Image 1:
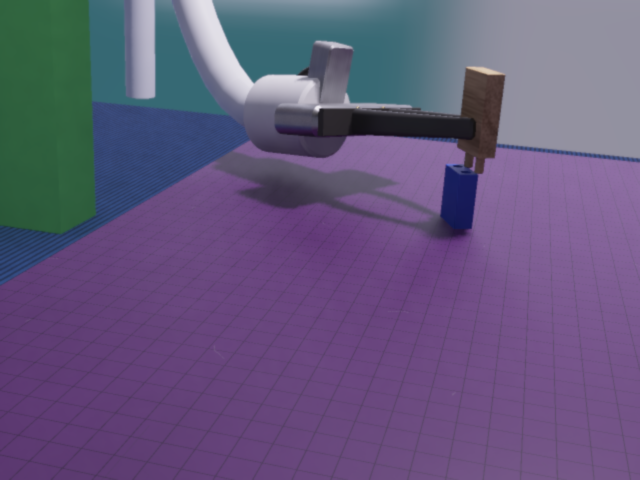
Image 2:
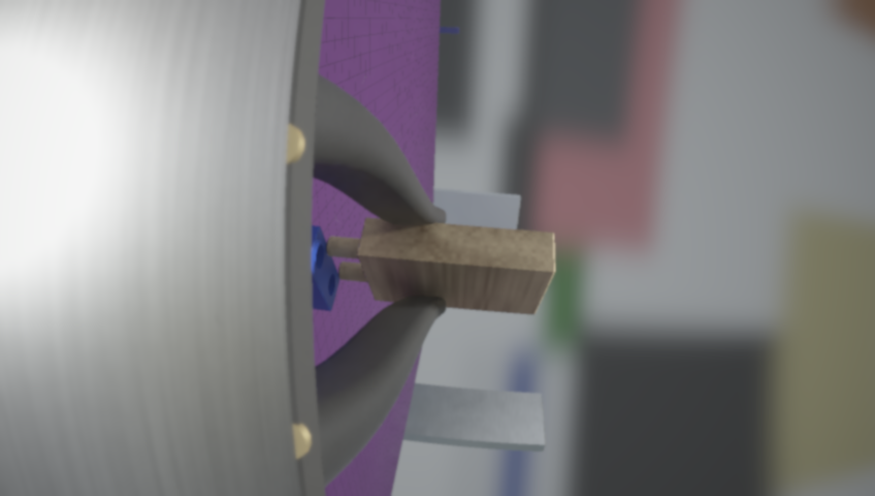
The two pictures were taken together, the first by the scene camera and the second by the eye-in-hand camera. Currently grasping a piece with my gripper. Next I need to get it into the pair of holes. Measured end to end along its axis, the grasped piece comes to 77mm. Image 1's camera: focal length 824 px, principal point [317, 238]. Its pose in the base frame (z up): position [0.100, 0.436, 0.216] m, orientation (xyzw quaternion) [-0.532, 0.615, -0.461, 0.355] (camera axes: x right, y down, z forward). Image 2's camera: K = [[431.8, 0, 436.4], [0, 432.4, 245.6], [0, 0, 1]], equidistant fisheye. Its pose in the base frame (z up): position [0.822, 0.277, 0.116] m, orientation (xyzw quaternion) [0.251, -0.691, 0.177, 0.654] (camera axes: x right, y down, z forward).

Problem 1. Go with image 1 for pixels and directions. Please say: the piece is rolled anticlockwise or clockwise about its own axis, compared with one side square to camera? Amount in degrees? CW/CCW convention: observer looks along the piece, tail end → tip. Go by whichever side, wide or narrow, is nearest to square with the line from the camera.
27 deg anticlockwise
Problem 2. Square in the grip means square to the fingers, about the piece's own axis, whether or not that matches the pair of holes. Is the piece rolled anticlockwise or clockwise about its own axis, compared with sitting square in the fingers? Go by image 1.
Clockwise
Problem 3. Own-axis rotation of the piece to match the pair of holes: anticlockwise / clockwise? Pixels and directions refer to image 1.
Clockwise
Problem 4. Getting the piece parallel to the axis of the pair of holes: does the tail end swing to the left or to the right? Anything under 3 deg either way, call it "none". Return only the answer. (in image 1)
none
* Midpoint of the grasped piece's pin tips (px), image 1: [473, 169]
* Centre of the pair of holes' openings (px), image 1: [461, 169]
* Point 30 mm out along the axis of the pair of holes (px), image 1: [466, 131]
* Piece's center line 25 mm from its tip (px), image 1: [477, 138]
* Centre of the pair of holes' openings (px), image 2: [326, 271]
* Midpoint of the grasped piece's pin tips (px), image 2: [335, 258]
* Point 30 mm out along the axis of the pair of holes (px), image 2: [409, 279]
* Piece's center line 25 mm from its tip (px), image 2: [400, 265]
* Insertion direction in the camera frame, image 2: [-0.99, -0.08, 0.08]
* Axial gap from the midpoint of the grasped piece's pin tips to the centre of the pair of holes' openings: 0 mm
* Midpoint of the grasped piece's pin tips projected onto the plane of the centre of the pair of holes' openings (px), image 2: [334, 258]
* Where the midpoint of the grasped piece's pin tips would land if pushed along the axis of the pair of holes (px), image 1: [473, 170]
